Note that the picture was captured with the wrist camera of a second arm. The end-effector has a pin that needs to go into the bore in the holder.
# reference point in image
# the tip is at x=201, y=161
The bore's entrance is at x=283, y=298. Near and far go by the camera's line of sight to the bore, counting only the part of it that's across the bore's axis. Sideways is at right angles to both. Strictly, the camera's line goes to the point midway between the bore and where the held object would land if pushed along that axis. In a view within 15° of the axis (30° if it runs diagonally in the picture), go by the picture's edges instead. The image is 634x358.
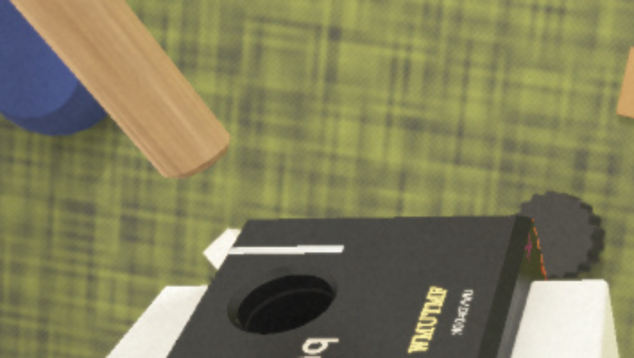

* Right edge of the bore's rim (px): x=328, y=281
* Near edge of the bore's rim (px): x=296, y=323
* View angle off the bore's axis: 55 deg
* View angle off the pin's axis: 75 deg
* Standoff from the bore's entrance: 13.6 mm
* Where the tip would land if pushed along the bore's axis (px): x=255, y=266
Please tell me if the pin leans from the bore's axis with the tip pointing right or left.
Right
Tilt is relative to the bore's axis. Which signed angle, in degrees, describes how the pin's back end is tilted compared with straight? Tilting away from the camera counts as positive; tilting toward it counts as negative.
+12°
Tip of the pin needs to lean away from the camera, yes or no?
Yes
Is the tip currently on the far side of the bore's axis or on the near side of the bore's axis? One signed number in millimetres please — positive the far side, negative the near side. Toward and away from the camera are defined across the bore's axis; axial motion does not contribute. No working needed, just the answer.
7.4
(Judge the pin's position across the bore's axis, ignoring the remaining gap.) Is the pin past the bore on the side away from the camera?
Yes
